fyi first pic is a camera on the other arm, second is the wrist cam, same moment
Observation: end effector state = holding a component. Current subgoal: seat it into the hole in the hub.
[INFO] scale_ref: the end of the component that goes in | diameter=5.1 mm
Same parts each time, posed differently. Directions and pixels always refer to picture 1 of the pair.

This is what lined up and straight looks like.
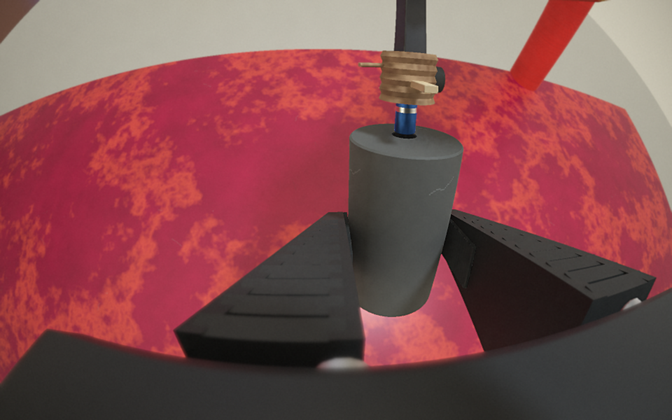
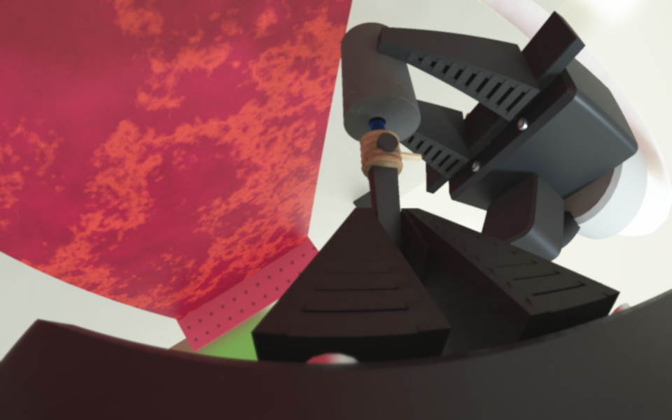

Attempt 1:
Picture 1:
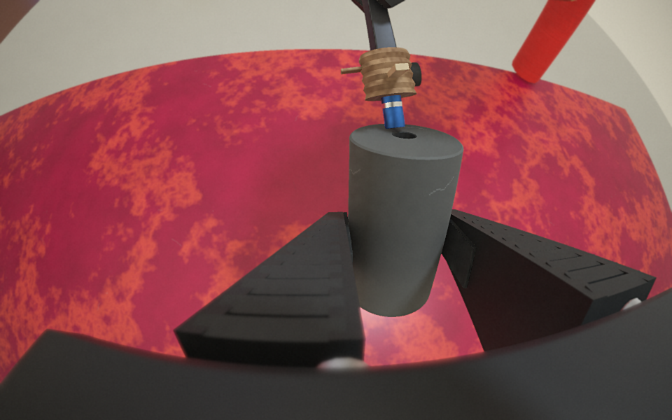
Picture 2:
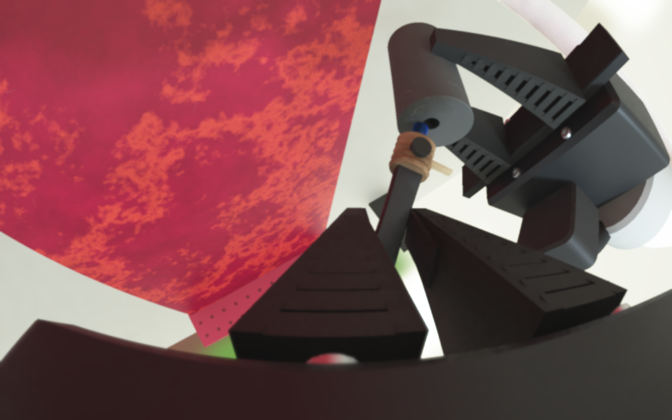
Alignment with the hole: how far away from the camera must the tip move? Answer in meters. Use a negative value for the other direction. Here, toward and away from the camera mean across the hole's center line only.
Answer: -0.0027
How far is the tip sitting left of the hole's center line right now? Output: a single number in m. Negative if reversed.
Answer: +0.0024
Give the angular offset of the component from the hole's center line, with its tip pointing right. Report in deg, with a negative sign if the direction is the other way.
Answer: +11.8

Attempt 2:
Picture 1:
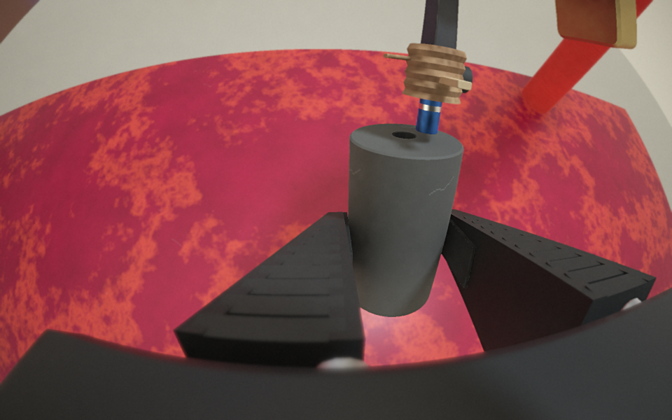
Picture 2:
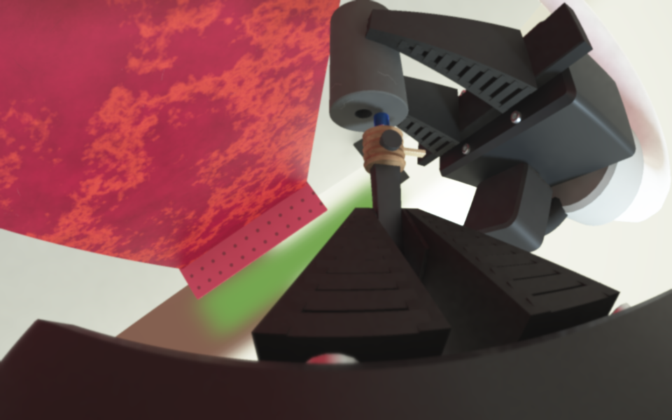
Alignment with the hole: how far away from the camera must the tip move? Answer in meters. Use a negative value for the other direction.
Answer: +0.0035
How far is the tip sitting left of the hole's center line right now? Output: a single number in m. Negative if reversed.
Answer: -0.0051
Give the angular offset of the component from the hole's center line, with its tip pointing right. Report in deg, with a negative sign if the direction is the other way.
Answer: -3.1

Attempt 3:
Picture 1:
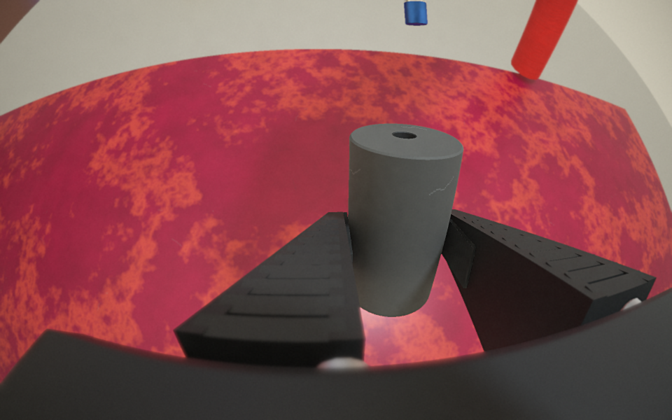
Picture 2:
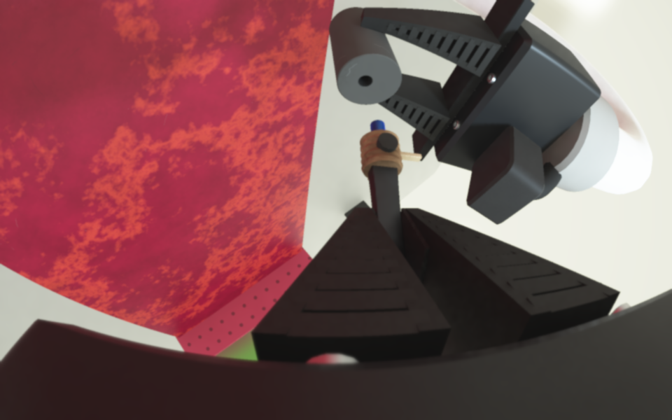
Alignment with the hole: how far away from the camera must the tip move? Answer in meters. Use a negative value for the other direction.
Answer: -0.0007
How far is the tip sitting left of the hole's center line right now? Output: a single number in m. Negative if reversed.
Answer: -0.0014
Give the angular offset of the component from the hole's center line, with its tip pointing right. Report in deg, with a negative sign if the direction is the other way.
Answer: +4.6
